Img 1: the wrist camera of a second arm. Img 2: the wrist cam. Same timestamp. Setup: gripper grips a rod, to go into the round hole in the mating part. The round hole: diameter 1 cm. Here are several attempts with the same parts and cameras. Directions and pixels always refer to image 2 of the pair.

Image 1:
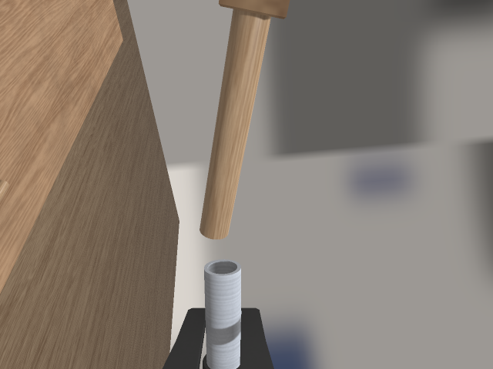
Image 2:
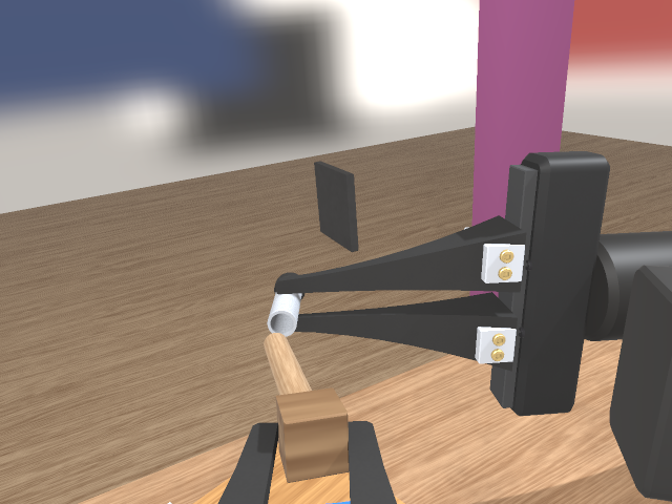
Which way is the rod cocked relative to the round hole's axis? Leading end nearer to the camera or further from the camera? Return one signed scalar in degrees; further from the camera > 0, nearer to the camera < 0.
14

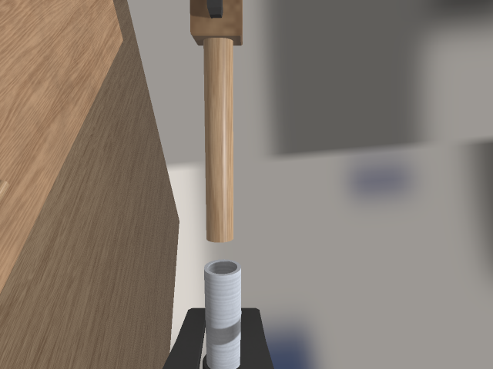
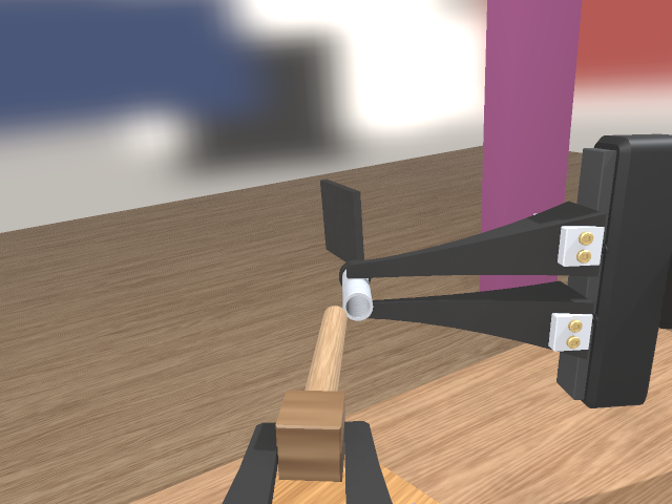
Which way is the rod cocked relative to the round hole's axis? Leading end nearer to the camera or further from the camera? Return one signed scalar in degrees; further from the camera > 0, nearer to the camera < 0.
0

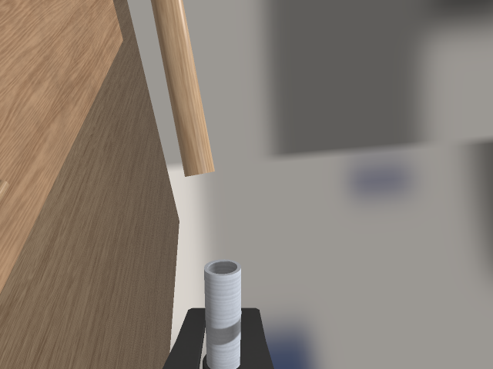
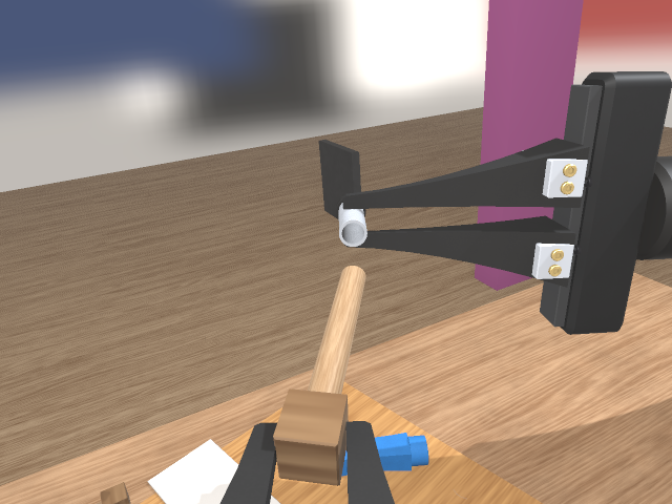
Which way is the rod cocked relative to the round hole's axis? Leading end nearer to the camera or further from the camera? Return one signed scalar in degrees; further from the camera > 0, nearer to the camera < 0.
-10
